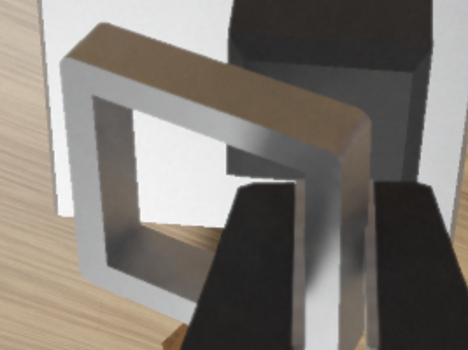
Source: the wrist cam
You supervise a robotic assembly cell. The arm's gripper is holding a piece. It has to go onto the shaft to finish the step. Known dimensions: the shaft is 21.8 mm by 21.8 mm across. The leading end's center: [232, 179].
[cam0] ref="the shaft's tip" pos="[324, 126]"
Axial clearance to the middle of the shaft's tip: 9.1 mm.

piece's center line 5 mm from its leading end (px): [207, 211]
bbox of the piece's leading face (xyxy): [96, 16, 373, 340]
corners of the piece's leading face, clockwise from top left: [96, 16], [373, 110], [364, 340], [114, 237]
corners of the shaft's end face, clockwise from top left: [244, 60], [412, 72], [400, 189], [241, 177]
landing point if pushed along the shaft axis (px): [241, 115]

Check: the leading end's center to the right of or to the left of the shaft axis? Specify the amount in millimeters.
9 mm left

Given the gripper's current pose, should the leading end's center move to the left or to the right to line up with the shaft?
right

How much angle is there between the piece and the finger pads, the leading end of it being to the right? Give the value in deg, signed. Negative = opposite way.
26

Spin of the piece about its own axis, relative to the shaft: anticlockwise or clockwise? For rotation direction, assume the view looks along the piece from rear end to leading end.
anticlockwise

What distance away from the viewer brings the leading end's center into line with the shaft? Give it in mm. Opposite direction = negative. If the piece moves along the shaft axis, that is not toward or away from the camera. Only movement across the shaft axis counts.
0

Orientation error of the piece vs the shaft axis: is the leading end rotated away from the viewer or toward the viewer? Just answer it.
away

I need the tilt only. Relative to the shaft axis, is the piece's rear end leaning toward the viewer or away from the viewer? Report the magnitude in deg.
2 degrees toward

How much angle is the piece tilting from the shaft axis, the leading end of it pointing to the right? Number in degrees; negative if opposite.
24

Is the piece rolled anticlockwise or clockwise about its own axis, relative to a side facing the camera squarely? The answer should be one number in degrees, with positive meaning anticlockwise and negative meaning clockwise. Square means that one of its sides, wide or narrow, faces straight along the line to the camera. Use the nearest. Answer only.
28
